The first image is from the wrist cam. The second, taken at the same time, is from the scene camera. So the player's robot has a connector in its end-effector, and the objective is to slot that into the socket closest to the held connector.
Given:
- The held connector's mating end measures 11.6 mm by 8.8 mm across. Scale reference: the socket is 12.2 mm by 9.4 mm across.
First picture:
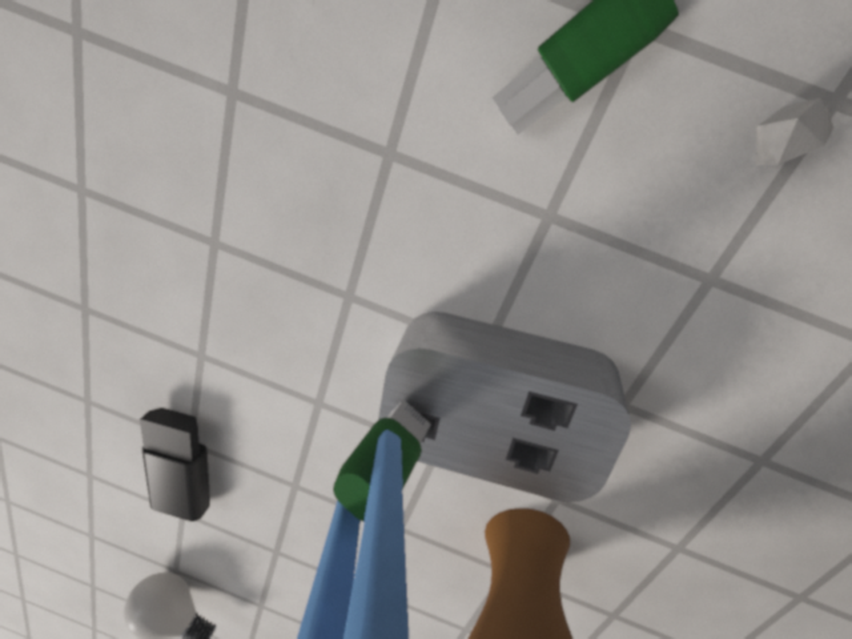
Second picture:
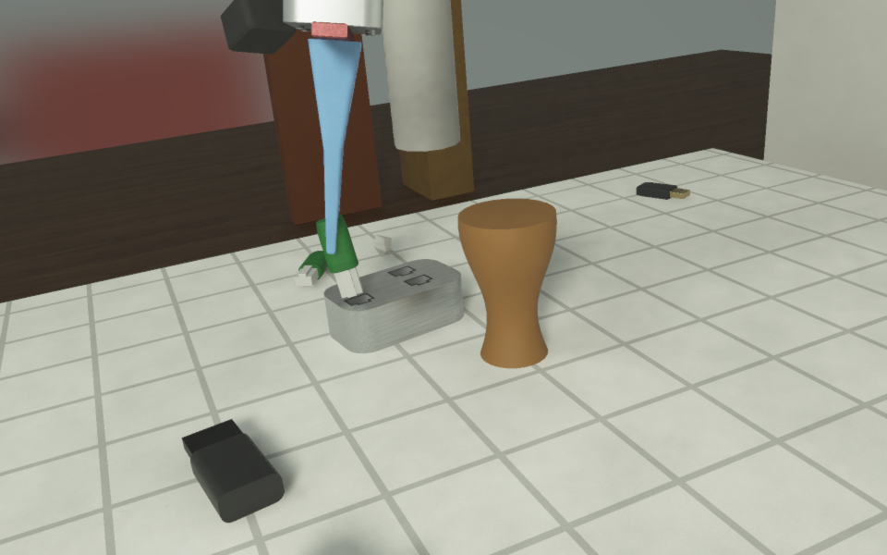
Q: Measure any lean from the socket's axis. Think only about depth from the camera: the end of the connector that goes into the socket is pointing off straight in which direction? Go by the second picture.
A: Toward the camera
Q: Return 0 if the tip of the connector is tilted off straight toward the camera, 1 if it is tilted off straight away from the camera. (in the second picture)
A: 0
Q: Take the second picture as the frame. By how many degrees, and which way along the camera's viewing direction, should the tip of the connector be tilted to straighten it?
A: 7° away from the camera
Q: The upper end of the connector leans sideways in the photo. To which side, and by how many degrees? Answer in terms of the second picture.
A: Left, 9°
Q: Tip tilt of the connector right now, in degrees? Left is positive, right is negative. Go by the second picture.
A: -9°
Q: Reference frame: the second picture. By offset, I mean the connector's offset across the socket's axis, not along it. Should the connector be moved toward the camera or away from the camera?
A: toward the camera
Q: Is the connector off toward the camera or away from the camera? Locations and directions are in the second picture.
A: away from the camera
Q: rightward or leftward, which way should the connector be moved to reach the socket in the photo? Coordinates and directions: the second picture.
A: rightward
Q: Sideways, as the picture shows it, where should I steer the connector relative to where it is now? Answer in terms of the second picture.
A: Further right
